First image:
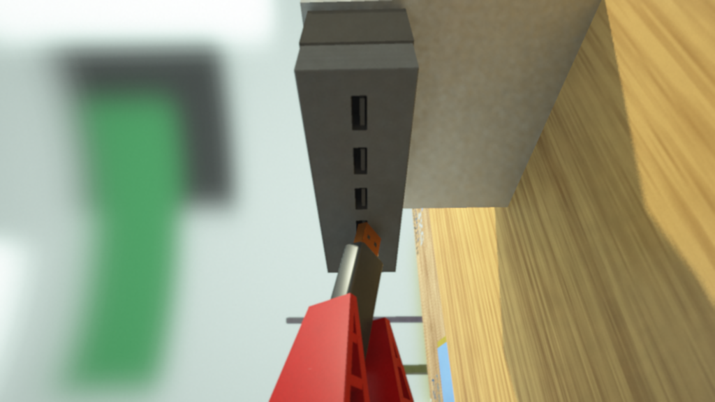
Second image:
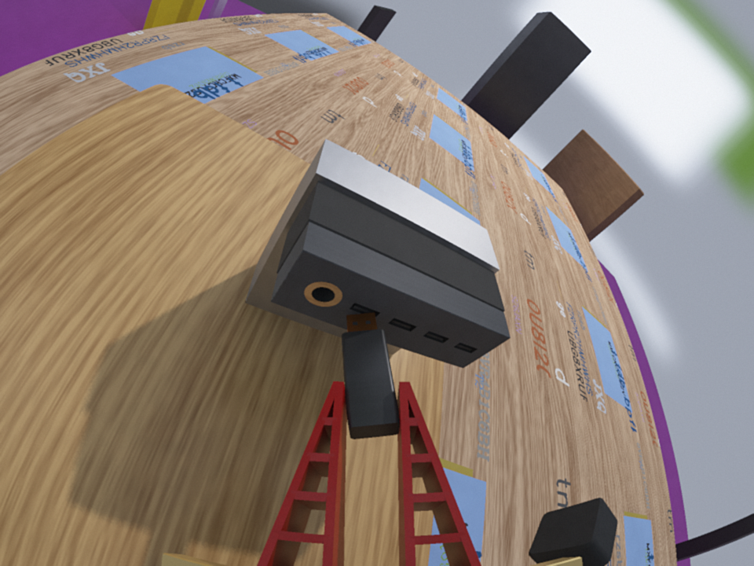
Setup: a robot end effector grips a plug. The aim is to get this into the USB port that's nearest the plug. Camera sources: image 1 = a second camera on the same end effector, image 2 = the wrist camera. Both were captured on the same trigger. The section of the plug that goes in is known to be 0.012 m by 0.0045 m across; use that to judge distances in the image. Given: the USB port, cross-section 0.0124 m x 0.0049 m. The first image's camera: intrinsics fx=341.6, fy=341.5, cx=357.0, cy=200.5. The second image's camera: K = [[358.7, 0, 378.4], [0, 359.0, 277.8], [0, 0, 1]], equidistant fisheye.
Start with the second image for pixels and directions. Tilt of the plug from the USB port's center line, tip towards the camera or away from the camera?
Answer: Away
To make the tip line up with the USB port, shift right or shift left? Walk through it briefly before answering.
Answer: Tip at (360, 317), USB port at (364, 310)
Gap along the axis ≈ 1.2 mm
Pushed straight in, it lands at (360, 315)
Its miss has a component of 3.9 px left
Scale that way ≈ 2.39 px/mm
Offset = 3.9 / 2.39 = 1.6 mm
Final answer: Right
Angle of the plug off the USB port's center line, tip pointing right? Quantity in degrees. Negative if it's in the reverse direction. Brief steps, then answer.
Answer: Tip at (360, 317)
50 mm back along its center line: (373, 421)
If it were straight, that would be at (356, 432)
The difference has a component of 16.1 px right
At about 2.97 px/mm, that's 16.1 / 2.97 = 5.4 mm
Its rear end leans asin(5.4 / 50) = 6° that way, so its tip points left
Final answer: -6
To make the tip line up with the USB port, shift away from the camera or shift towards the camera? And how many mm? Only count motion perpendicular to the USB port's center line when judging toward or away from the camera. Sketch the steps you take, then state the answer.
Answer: The second image: tip at (360, 317), USB port at (364, 310)
The first image: tip at (369, 231), USB port at (361, 229)
Let g be the gap along the axis, d the offset away from the second image's camera, and s the offset to the right in the second image
s ≈ -1.6 mm
In the second image it looks 2.8 mm out along the axis: 0.8 g + 0.61 d = 2.8
In the first image it looks 0.8 mm out along the axis: 0.79 g - 0.3 d - 0.53 s = 0.8
Solving: g = 1.1 mm, d = 3.1 mm
Final answer: 3.1 mm towards
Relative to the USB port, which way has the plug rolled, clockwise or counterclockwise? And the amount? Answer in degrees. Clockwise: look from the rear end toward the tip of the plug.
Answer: 32° counterclockwise
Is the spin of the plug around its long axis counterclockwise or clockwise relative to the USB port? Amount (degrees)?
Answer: 32° counterclockwise
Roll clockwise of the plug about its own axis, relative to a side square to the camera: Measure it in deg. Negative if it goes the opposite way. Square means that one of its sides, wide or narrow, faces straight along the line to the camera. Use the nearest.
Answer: 2
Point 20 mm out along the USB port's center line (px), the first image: (362, 269)
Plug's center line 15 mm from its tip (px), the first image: (363, 260)
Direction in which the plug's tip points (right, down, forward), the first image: [0.20, -0.72, 0.67]
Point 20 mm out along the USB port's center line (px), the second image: (363, 352)
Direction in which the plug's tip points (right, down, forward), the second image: [-0.12, -0.61, 0.78]
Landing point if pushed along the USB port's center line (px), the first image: (369, 229)
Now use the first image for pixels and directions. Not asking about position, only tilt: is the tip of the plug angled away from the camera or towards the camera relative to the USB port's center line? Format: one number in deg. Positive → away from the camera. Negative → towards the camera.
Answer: 1
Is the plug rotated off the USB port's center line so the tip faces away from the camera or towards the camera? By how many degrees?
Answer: 1° away
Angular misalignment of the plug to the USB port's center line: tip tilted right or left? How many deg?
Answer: 12° right
